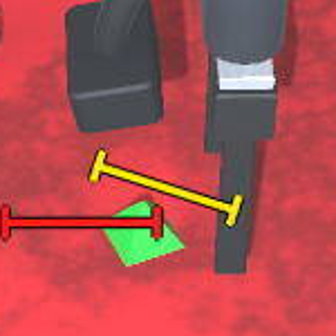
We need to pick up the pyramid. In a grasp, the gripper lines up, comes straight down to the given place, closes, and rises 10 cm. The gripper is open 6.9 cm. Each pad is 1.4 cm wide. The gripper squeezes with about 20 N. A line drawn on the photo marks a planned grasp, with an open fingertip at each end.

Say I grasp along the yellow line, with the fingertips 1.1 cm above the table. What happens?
The fingers miss it, and close on air.
